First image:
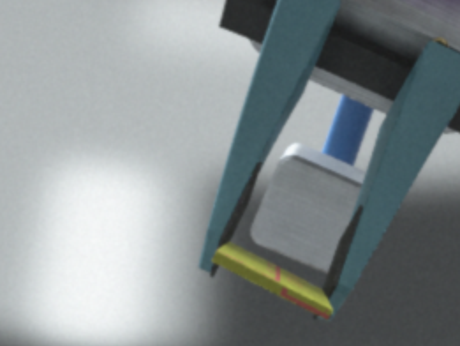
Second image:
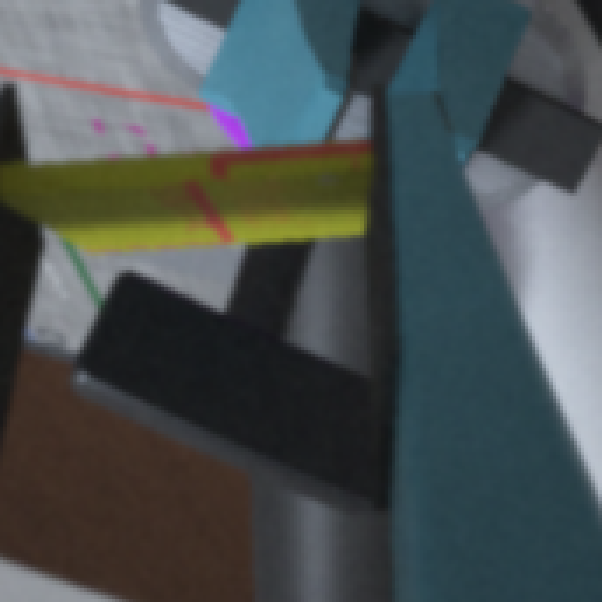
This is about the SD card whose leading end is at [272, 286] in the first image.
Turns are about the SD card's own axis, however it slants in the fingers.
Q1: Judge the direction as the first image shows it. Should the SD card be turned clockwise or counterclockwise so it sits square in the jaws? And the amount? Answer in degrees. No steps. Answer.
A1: counterclockwise, 4.6 degrees
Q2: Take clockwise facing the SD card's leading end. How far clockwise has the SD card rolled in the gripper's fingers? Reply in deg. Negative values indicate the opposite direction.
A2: 4.6
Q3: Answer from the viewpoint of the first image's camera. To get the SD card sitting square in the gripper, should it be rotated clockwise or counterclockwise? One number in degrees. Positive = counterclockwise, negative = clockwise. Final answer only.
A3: 4.6
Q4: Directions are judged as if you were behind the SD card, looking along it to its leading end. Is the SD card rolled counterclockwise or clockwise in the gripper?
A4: counterclockwise
